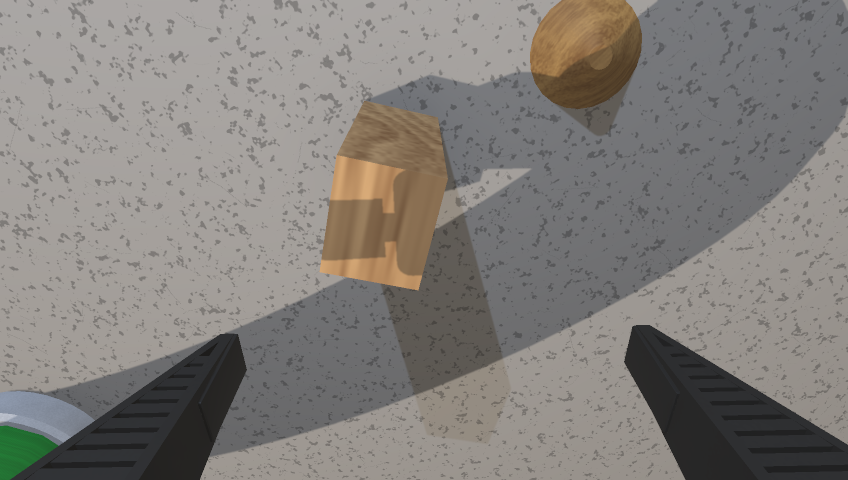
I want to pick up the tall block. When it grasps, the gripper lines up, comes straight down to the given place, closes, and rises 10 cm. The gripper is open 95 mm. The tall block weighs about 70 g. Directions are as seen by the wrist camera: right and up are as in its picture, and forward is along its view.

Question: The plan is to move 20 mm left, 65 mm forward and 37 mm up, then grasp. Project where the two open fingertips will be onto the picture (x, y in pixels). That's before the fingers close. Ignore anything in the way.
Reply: (256, 216) and (502, 211)

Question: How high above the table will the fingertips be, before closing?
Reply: 52 mm

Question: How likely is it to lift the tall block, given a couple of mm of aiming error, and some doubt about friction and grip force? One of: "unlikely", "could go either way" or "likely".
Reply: likely
